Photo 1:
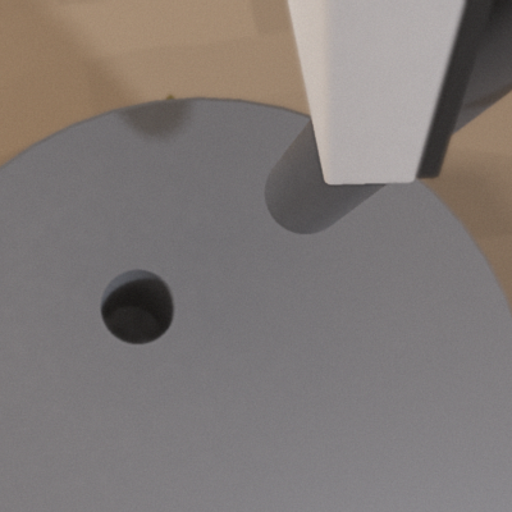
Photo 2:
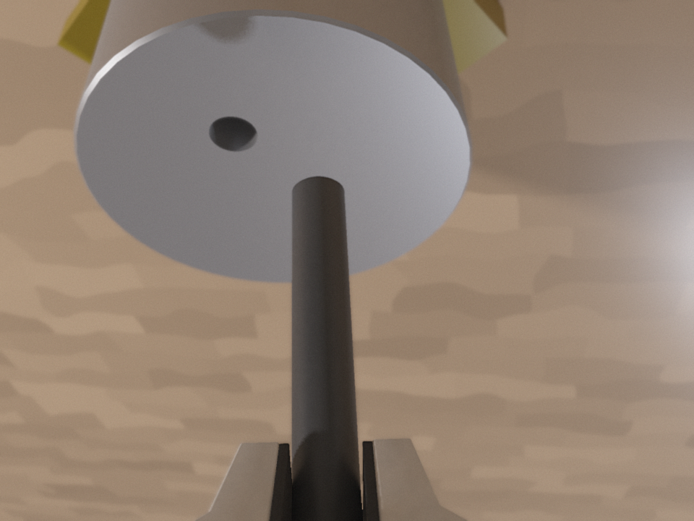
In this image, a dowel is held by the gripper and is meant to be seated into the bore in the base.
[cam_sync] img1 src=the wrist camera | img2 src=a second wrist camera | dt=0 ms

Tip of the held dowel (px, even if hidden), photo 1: (305, 193)
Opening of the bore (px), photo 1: (138, 307)
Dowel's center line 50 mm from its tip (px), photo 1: (454, 46)
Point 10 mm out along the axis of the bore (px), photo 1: (141, 295)
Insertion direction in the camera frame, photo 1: [0.03, 0.00, 1.00]
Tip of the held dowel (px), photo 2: (318, 190)
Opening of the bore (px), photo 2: (233, 134)
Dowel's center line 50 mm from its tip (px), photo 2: (325, 473)
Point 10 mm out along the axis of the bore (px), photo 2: (230, 168)
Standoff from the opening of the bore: 24.5 mm
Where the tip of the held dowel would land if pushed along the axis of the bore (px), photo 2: (317, 99)
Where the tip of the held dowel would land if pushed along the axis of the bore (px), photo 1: (270, 237)
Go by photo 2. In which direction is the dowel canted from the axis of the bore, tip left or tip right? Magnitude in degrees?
Left, 1.1 degrees
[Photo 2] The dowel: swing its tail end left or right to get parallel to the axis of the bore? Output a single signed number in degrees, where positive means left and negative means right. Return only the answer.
+1.1
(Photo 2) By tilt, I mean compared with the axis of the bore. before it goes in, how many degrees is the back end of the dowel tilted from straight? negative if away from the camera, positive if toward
-2.8°
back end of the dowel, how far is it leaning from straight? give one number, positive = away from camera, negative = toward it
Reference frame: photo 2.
+2.8°
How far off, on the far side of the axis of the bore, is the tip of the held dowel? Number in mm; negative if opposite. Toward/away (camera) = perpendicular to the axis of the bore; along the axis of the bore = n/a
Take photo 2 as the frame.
-11.8
